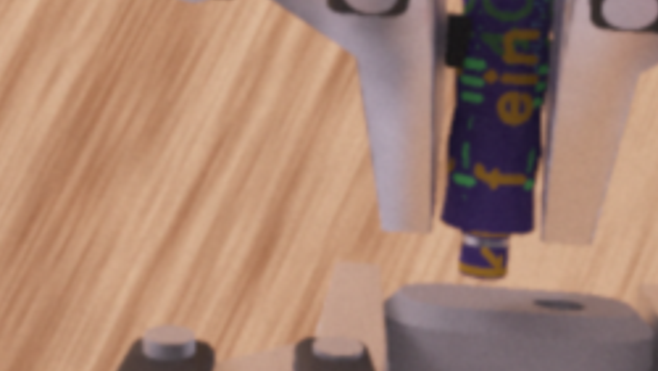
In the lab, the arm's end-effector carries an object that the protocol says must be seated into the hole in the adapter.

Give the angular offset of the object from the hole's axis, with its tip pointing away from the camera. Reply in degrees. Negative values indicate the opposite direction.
+4
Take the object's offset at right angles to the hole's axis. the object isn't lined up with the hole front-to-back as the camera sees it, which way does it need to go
back, away from the camera
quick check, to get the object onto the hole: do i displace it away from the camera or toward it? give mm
away from the camera, 5.8 mm
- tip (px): (482, 273)
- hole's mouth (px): (559, 304)
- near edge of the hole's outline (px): (559, 309)
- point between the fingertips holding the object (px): (490, 166)
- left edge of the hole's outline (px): (533, 301)
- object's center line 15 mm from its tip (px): (495, 136)
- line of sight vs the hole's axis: 78°
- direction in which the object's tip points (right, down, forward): [-0.09, 0.99, 0.08]
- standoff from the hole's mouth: 3.7 mm
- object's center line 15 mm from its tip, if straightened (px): (493, 135)
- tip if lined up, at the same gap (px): (561, 271)
